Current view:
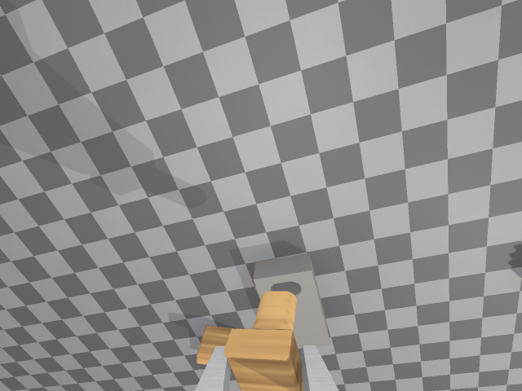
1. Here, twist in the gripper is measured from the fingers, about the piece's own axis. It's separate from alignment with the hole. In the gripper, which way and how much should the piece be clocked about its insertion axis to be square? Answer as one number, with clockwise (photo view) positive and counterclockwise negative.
13°

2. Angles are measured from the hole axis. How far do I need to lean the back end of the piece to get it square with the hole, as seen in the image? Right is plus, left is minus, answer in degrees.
8°

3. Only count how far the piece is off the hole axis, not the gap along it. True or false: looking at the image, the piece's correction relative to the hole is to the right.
True

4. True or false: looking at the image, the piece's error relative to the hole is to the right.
False

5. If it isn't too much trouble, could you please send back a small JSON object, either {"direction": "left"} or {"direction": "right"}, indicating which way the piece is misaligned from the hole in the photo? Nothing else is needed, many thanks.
{"direction": "left"}

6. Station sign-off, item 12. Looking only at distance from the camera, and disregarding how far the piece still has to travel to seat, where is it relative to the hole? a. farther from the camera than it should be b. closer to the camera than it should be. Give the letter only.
b

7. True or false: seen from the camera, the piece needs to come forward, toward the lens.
False
